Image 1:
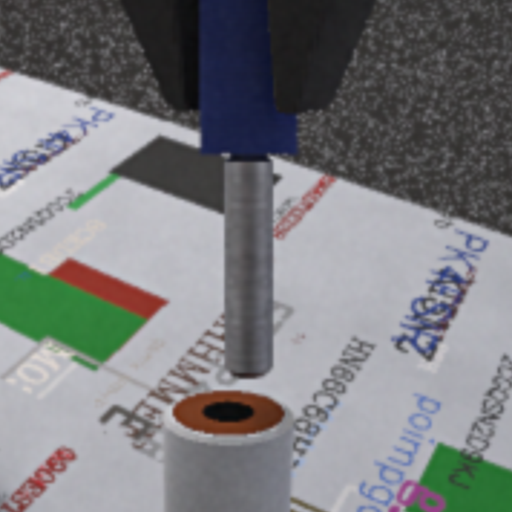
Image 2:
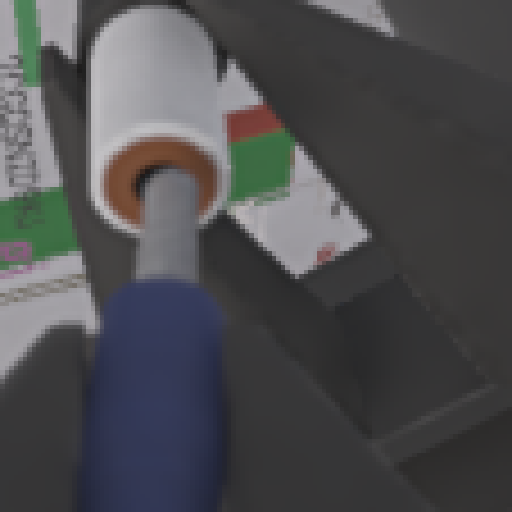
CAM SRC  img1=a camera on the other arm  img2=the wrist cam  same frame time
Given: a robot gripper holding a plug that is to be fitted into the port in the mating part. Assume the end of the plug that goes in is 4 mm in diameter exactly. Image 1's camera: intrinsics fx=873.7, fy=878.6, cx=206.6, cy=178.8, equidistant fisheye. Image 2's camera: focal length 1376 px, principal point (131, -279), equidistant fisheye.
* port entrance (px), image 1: (228, 412)
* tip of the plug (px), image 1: (248, 374)
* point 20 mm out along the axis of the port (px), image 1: (232, 169)
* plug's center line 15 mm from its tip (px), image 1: (248, 191)
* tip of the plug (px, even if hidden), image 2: (173, 189)
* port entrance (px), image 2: (160, 184)
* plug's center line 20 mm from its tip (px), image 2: (160, 346)
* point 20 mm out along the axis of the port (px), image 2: (171, 359)
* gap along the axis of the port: 3 mm
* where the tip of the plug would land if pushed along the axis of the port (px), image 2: (171, 166)
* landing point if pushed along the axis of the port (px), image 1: (247, 407)
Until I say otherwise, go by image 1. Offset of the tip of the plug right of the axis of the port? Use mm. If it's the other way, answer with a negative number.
2
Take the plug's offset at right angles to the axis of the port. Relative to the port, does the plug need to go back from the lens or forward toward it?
Forward toward the lens, 1 mm.
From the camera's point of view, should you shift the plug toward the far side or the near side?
The near side
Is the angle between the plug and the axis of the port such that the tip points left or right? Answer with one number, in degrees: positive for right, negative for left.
0.9
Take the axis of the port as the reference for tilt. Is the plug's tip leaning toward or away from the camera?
It's leaning toward the camera.
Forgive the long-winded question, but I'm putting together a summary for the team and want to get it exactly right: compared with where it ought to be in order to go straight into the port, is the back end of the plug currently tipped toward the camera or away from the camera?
Away
